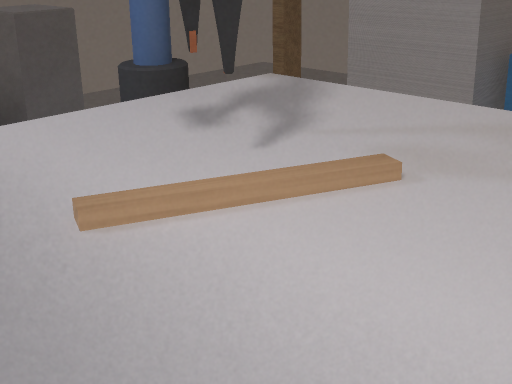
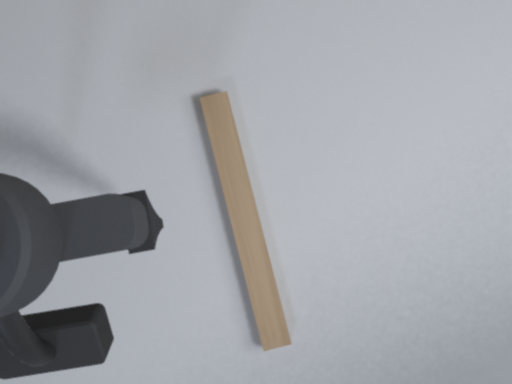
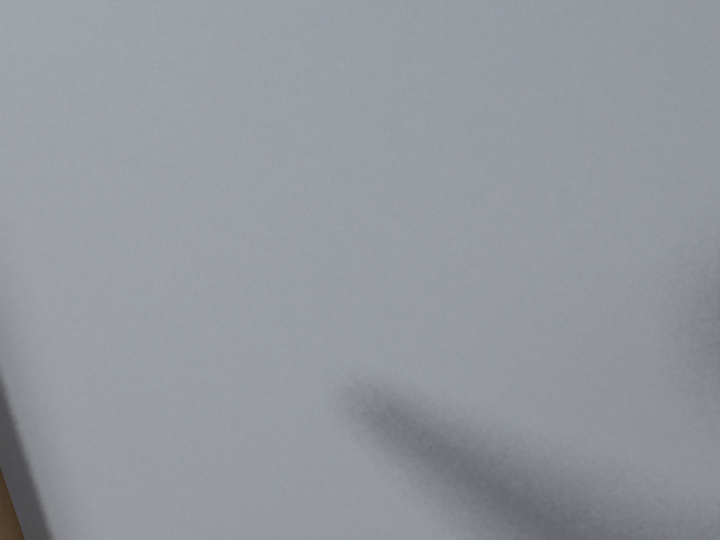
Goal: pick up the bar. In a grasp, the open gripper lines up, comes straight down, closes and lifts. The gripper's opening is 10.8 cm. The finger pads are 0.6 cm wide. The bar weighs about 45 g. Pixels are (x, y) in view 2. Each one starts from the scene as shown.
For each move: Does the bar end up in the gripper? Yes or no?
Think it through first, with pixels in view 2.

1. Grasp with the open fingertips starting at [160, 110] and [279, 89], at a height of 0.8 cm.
Way in: clear.
The fingers overlap it by 0.5 cm from their tips.
Width at the pads: 2.4 cm
Once gripped, the pads press on it head-on.
Weight: about 45 g
Center of mass: [245, 219], 10.9 cm horizontally from the middle of where it's gripped
The pads can hold that.
Answer: Yes

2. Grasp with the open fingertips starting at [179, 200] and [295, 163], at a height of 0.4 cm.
Way in: clear.
The fingers overlap it by 0.9 cm from their tips.
Width at the pads: 2.4 cm
Once gripped, the pads press on it head-on.
Weight: about 45 g
Center of mass: [245, 219], 3.4 cm horizontally from the middle of where it's gripped
The pads can hold that.
Answer: Yes
